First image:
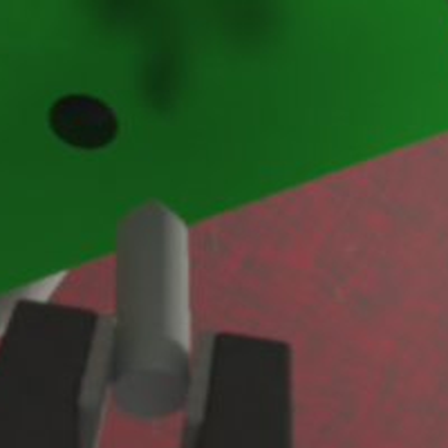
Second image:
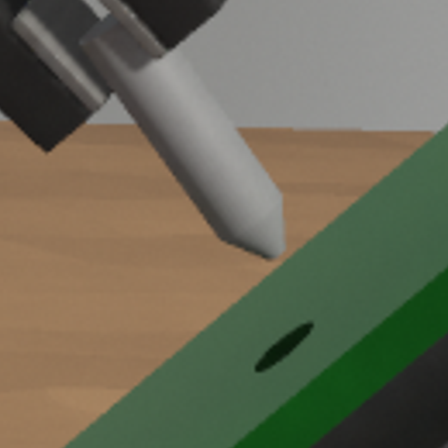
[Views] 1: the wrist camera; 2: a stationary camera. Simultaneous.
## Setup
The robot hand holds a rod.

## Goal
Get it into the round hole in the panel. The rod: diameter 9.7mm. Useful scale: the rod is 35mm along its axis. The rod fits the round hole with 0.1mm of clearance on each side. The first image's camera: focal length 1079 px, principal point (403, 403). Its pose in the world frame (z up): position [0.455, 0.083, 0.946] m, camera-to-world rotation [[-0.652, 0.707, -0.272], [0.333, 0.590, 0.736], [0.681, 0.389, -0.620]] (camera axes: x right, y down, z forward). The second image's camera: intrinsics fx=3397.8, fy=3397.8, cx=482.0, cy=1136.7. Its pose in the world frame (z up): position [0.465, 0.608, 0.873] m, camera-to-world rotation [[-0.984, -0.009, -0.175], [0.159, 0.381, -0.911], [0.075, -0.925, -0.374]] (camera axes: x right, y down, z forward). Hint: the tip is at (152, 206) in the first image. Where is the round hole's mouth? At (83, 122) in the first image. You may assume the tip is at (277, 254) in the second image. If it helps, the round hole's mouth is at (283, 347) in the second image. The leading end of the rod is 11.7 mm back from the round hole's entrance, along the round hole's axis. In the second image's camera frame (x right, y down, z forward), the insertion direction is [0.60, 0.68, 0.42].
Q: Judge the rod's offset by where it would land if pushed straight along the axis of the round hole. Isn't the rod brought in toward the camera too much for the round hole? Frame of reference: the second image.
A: Yes
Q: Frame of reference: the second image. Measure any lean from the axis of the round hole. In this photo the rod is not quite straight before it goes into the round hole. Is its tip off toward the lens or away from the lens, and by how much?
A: Away from the lens, 2°
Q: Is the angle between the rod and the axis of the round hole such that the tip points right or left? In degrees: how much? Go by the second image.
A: left, 3°
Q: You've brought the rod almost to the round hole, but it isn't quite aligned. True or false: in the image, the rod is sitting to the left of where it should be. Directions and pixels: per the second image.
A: False
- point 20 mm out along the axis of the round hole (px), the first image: (67, 214)
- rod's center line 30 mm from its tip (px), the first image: (151, 363)
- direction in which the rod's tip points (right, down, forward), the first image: [-0.14, -0.78, 0.61]
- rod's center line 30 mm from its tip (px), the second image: (135, 54)
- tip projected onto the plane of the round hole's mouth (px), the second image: (334, 327)
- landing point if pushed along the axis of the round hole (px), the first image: (157, 155)
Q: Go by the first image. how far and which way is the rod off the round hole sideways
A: 11.1 mm right
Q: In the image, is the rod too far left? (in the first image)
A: No
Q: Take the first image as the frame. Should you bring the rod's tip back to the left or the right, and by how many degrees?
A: The right, 3°
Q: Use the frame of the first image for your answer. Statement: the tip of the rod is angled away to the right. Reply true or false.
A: false
